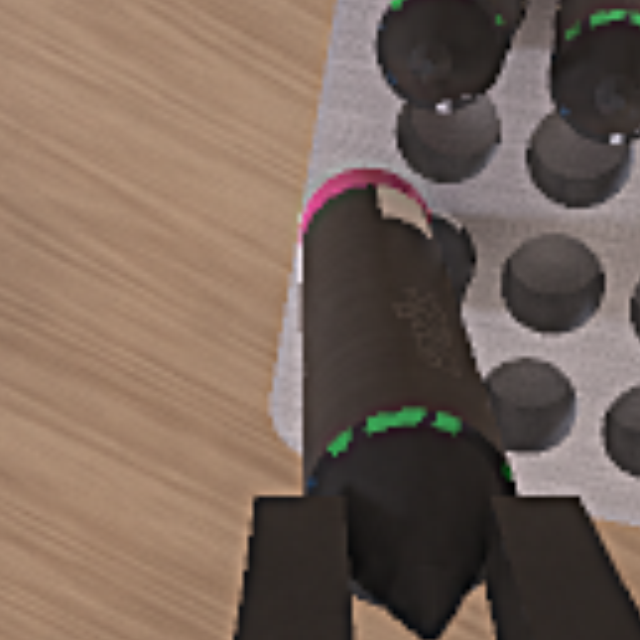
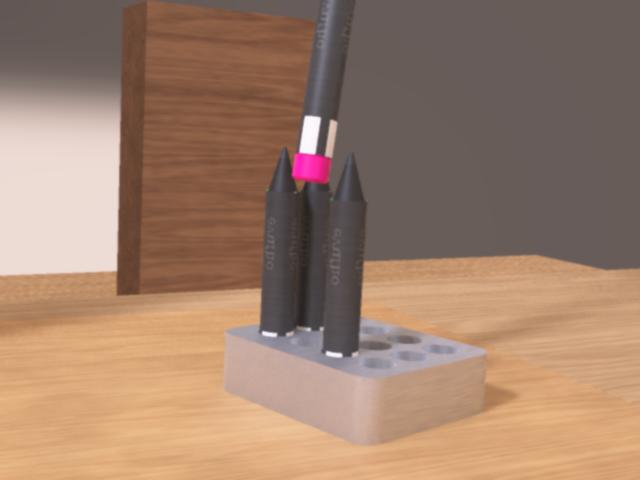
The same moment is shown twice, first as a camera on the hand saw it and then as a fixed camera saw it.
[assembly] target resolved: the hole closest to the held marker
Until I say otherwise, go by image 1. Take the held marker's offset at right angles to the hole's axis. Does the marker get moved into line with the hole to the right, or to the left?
right
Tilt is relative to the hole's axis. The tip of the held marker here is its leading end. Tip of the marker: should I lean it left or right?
Right.
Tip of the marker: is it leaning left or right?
Left.
